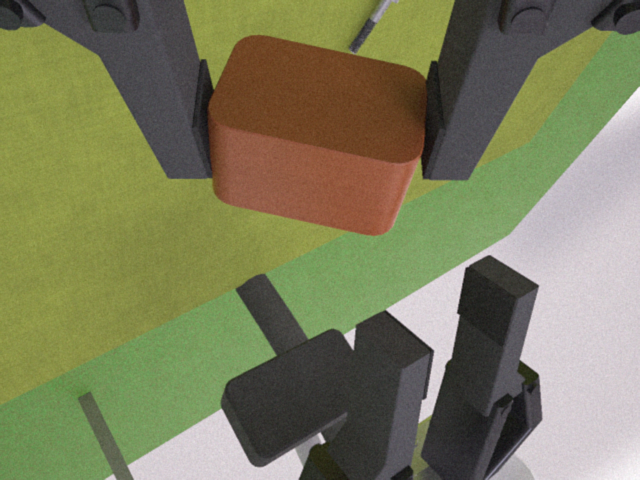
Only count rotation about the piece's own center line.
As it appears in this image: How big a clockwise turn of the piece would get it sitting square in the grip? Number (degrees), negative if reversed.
-10
